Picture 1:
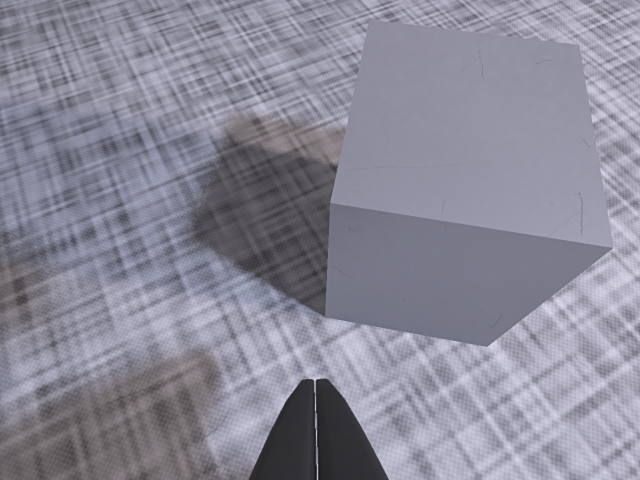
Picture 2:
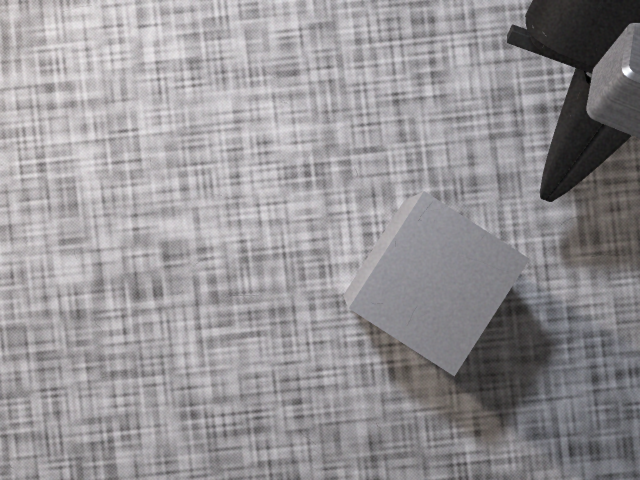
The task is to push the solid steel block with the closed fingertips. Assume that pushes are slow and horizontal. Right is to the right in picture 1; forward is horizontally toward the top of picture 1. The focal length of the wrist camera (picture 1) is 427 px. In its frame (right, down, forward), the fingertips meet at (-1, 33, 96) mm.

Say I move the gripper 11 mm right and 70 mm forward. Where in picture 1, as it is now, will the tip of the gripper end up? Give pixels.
(351, 149)

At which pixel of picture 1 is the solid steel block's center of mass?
(434, 200)

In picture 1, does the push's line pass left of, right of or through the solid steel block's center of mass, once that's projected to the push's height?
Left of it

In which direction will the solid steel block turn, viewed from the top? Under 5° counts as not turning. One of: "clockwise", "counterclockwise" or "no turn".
clockwise
